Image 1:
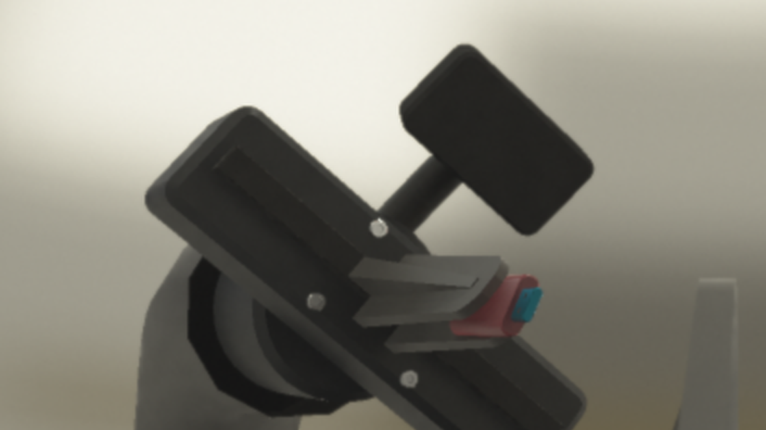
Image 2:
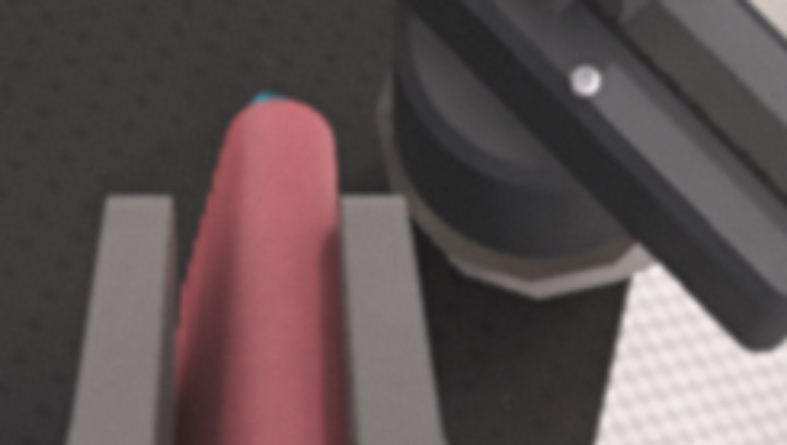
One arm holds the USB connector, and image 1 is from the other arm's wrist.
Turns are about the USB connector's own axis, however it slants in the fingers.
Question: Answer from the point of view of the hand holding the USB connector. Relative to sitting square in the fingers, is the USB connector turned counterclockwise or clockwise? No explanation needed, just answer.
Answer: clockwise
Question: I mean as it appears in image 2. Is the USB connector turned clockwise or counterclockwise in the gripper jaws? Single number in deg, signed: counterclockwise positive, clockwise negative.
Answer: -15
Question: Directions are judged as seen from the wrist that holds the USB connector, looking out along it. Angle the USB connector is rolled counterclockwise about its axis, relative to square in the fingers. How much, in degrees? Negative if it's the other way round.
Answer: -15
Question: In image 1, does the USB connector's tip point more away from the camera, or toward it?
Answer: toward
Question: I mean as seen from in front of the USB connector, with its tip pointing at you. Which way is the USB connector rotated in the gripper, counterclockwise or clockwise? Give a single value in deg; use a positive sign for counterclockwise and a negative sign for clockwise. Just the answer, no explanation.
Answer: 15
